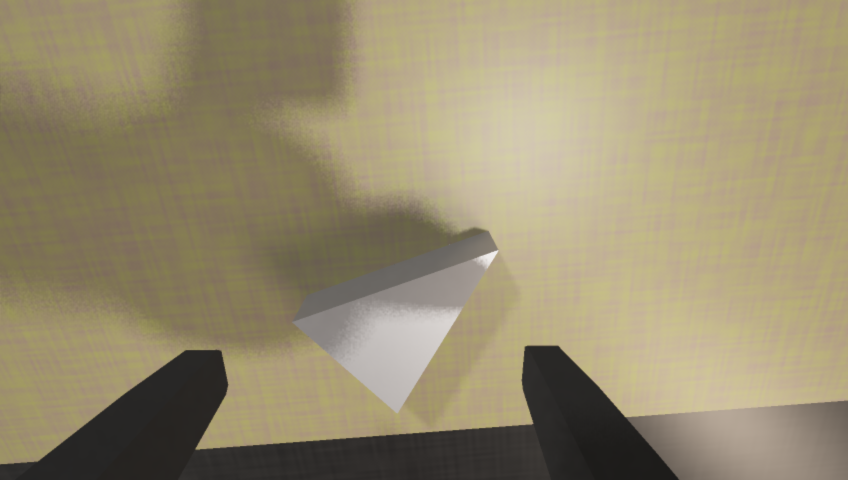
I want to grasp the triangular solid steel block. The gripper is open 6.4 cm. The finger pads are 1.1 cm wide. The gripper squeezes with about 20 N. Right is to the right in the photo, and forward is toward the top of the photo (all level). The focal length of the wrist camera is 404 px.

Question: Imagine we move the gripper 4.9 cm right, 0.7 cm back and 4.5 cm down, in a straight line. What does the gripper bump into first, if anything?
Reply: The triangular solid steel block
